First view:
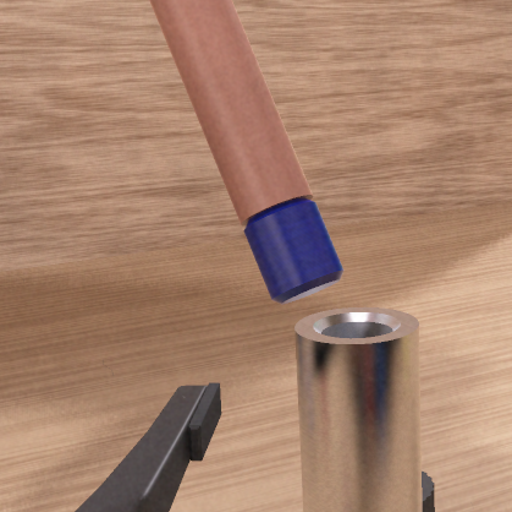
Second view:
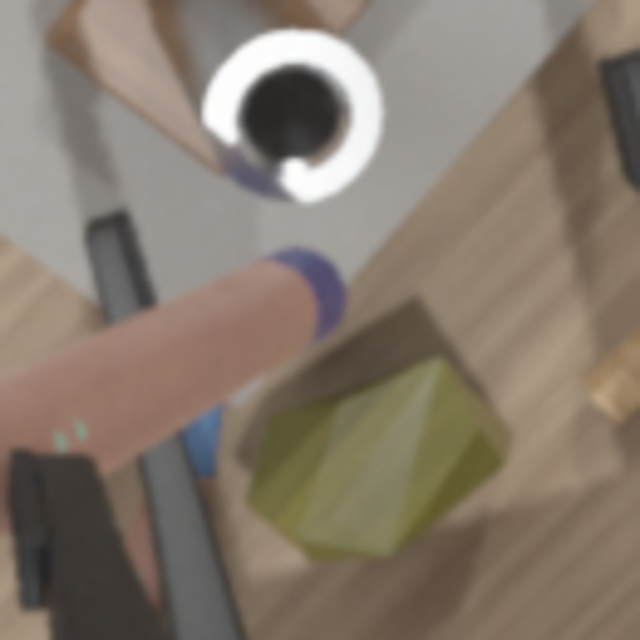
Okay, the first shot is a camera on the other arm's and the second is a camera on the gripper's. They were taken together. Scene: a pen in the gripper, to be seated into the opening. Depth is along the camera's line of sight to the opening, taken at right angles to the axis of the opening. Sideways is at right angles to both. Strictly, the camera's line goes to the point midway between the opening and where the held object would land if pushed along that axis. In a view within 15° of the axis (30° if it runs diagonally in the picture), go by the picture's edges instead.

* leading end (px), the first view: (310, 292)
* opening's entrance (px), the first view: (356, 324)
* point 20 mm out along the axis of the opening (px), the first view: (352, 195)
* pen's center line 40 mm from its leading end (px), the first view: (201, 25)
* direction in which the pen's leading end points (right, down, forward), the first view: [0.39, 0.92, -0.07]
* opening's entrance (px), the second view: (293, 118)
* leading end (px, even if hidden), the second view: (300, 294)
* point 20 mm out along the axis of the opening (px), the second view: (326, 169)
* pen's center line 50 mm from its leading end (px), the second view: (141, 380)
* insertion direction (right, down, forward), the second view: [0.00, -0.30, 0.96]
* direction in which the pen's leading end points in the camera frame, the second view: [0.44, -0.11, 0.89]
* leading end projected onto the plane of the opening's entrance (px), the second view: (285, 265)
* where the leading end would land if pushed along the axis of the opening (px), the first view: (313, 360)
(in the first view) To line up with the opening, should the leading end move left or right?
right
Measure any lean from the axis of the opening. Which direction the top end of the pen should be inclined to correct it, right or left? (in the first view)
It should be inclined to the right.
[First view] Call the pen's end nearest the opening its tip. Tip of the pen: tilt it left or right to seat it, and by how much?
Left by 20.2°
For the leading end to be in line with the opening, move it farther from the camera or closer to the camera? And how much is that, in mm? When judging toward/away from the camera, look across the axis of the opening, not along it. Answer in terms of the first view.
farther, 15.7 mm
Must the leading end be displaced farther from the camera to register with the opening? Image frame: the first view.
yes
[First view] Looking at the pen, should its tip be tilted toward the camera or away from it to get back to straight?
away
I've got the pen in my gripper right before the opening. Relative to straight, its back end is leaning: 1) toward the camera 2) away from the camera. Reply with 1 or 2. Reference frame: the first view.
2
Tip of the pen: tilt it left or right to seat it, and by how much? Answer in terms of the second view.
Left by 17.3°
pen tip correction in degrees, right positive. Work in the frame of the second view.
-17.3
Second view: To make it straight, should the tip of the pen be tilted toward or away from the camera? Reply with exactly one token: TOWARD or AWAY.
TOWARD
